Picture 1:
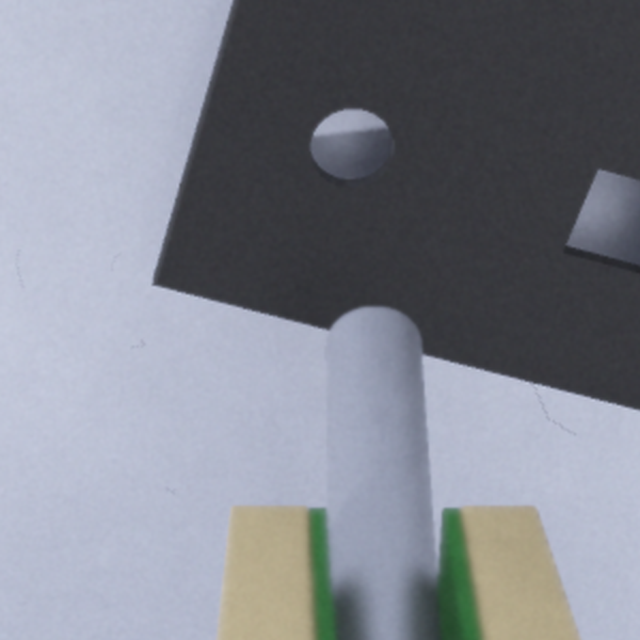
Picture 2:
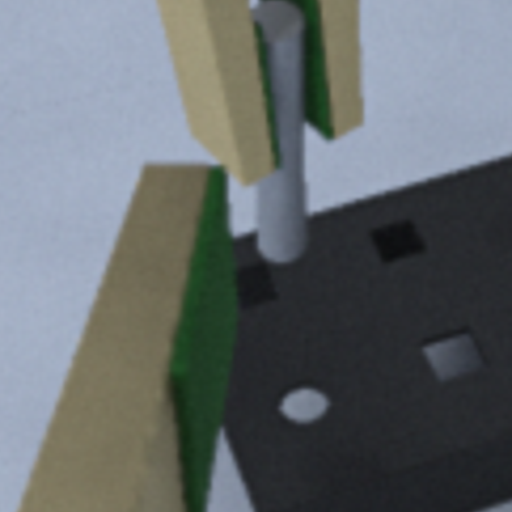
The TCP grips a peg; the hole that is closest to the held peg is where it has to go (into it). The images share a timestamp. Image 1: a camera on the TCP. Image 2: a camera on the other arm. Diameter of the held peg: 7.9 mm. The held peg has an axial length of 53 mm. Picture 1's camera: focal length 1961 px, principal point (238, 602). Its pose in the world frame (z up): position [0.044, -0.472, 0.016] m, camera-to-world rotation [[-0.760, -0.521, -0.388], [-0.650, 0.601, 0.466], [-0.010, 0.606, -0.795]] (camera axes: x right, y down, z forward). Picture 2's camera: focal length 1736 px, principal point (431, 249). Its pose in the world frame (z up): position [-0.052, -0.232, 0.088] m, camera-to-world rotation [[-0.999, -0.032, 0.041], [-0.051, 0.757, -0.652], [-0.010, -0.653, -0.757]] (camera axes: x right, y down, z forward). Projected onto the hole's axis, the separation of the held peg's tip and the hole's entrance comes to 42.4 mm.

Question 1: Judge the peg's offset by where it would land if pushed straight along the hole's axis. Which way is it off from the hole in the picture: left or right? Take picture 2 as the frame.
Left
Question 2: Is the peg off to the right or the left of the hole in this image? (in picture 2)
The left
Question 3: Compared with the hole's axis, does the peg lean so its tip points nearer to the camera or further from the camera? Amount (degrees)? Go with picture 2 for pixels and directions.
7° further
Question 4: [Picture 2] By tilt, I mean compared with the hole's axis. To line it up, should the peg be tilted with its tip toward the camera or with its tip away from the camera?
Tilt it 7° with its tip toward the camera.
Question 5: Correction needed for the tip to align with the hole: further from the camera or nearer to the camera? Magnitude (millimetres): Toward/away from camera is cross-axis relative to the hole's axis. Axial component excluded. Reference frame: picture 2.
2 mm nearer
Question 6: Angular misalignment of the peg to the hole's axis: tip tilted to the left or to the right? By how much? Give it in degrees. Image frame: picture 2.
3° left
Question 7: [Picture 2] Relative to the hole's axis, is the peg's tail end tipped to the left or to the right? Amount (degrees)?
3° right
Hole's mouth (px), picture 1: (351, 149)
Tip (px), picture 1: (373, 345)
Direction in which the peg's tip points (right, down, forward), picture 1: [0.03, -0.70, 0.72]
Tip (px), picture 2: (282, 242)
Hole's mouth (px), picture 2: (304, 401)
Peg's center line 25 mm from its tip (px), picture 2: (279, 147)
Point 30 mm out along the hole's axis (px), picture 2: (292, 297)
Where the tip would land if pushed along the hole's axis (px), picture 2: (299, 395)
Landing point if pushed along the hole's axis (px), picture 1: (354, 133)
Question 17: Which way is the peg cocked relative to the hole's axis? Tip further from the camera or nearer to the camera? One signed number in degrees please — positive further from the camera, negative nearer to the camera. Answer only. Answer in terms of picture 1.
-7
